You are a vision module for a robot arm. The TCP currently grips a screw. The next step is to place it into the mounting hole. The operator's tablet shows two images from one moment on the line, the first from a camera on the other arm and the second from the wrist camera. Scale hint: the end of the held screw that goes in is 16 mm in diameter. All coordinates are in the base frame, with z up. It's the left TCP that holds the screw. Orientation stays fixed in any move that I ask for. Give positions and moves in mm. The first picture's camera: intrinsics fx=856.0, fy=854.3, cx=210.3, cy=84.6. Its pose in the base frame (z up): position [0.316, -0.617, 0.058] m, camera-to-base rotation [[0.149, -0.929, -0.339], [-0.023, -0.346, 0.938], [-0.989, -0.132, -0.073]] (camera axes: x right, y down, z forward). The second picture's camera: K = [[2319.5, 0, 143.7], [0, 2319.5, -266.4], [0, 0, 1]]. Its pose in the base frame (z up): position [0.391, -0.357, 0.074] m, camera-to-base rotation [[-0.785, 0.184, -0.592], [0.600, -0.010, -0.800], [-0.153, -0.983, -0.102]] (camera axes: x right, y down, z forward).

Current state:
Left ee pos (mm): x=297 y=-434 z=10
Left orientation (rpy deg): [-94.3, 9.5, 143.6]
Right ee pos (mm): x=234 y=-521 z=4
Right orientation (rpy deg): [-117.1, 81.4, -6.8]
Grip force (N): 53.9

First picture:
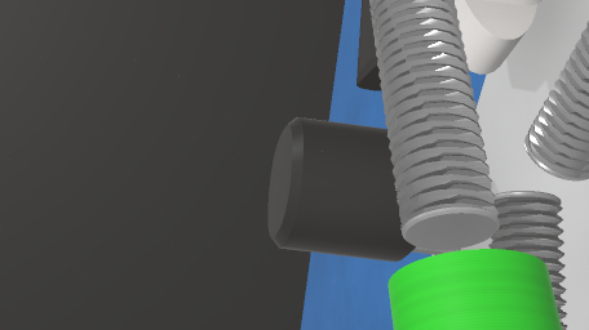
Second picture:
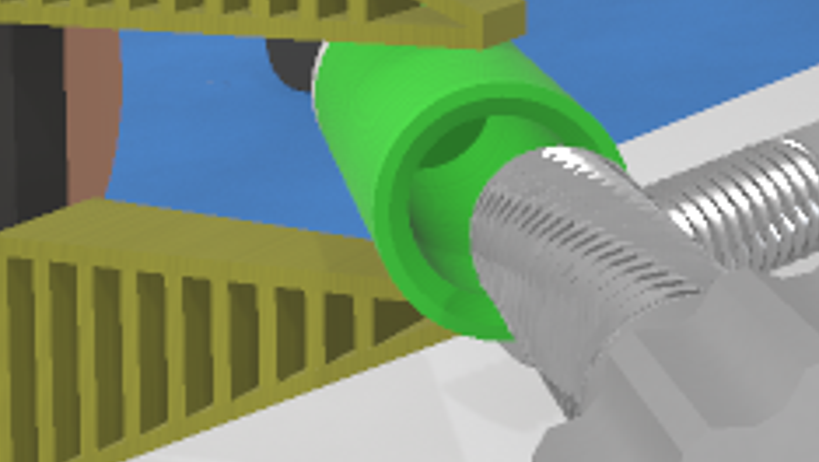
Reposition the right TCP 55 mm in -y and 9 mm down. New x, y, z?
x=234 y=-576 z=-5
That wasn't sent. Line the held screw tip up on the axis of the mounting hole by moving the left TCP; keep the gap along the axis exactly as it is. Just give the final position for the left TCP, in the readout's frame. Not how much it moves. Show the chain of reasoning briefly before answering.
Now at x=297 y=-434 z=10
Move by x=3 y=-2 z=0
x: 297 + 3 = 300
y: -434 - 2 = -436
z: 10 + 0 = 10
So: x=300 y=-436 z=10
